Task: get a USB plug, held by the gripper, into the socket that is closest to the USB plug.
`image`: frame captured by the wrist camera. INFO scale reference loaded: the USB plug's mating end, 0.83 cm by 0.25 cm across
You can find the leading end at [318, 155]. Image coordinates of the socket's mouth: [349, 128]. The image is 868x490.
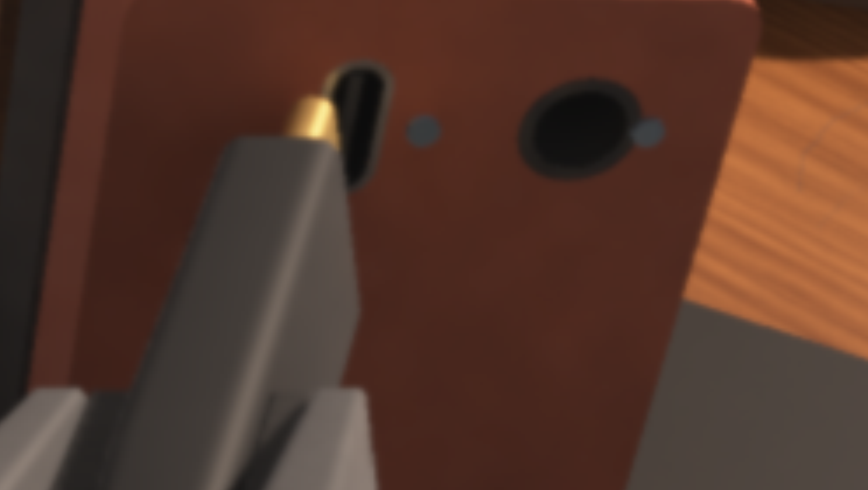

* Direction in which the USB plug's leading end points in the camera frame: [0.00, -0.47, 0.88]
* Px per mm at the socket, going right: 17.5
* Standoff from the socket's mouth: 2.9 mm
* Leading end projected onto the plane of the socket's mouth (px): [310, 124]
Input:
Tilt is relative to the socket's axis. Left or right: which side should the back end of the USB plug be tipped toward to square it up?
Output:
Right
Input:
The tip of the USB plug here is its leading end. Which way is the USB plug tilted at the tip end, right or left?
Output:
Right
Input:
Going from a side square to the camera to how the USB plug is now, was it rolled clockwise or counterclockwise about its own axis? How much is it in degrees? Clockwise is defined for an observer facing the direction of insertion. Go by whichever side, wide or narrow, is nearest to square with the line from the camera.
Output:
Counterclockwise, 21 degrees
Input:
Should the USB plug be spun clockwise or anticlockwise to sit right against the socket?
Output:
clockwise
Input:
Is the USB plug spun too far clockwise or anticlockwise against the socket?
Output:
anticlockwise
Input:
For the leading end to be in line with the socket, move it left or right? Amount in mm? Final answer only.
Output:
Right, 2.1 mm
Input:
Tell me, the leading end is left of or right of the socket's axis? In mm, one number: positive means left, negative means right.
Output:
2.1
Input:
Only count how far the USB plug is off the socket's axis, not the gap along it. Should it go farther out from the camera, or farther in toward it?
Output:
Farther out from the camera, 1.1 mm.
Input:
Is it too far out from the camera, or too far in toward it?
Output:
Too far in toward the camera, 1.1 mm.
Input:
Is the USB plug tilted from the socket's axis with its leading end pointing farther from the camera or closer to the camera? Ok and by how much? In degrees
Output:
Farther, 8 degrees
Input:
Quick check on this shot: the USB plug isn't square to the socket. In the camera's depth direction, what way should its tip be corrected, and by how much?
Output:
Toward the camera, 8°
